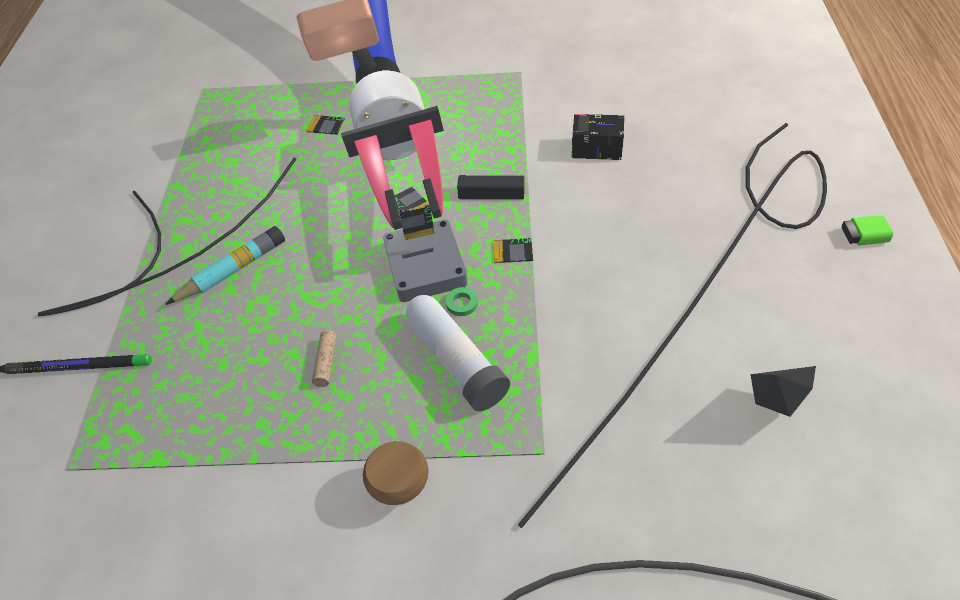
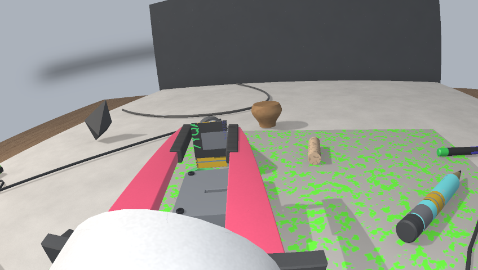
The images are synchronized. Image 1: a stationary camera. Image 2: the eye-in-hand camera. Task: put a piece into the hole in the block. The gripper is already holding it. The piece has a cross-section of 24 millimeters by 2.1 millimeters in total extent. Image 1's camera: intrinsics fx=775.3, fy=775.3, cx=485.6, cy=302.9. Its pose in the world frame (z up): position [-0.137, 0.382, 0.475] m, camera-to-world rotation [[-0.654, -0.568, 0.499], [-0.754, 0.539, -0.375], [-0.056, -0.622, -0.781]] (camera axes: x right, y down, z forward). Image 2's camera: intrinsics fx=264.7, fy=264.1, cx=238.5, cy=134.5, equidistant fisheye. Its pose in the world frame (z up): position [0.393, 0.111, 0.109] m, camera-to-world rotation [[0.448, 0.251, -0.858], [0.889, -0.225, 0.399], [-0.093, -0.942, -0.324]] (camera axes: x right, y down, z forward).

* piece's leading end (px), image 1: (419,236)
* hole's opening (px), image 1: (417,253)
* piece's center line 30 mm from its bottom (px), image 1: (415,210)
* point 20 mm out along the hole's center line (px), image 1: (414,236)
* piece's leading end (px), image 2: (214,166)
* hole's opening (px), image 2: (223,189)
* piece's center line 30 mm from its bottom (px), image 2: (208,125)
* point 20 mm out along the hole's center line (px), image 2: (219,164)
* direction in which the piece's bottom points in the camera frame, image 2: [0.09, 0.96, 0.28]
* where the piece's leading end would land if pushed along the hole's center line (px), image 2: (217,189)
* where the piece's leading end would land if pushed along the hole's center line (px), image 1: (422,252)

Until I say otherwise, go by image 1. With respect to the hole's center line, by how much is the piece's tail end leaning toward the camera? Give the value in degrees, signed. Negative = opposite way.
3

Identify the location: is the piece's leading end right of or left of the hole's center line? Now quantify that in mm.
right, 4.0 mm

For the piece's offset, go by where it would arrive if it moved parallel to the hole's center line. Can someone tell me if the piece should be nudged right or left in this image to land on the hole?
It should be nudged left.
